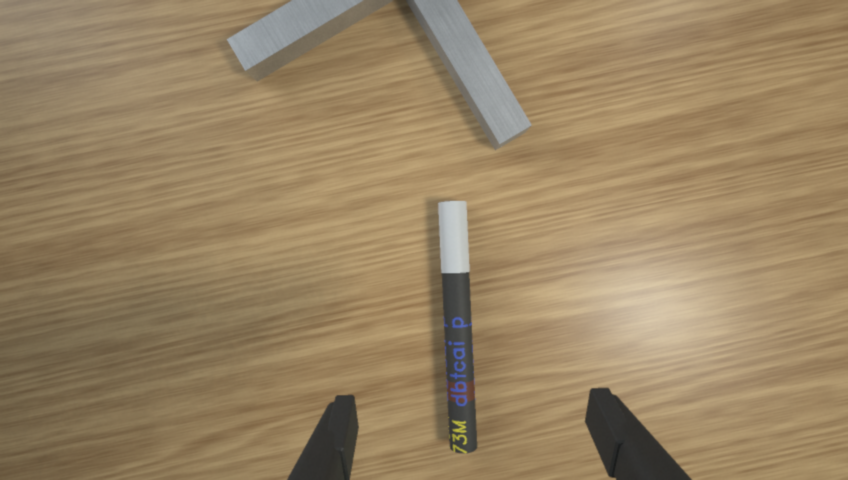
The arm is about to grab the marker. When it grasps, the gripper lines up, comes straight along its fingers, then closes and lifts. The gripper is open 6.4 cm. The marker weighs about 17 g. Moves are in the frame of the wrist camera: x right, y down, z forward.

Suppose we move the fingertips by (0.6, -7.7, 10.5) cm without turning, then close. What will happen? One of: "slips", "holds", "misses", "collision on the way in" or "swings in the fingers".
misses

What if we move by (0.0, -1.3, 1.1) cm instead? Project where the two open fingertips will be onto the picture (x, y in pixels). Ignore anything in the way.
(363, 352) and (572, 346)

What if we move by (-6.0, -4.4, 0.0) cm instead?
(141, 255) and (369, 247)

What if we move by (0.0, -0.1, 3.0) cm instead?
(370, 374) and (553, 369)

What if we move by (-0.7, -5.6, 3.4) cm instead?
(353, 217) and (530, 211)
